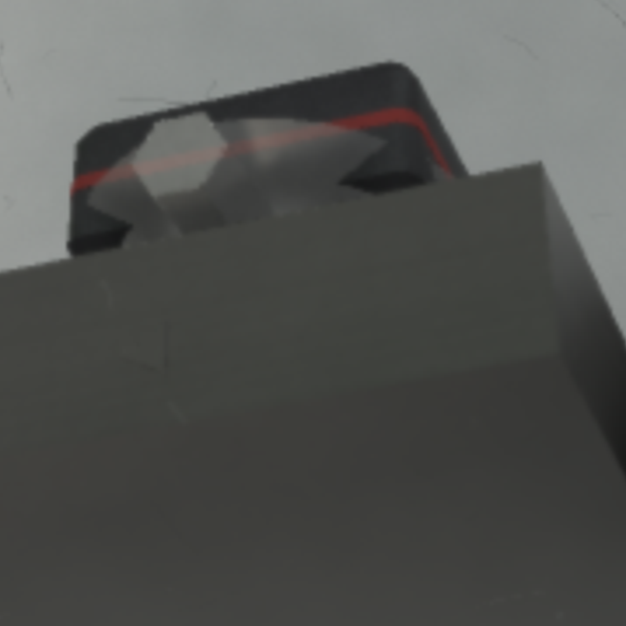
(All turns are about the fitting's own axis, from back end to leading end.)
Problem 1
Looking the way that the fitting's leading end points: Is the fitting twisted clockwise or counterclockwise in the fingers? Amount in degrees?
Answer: 18 deg counterclockwise
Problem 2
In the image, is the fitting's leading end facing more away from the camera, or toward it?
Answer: Away
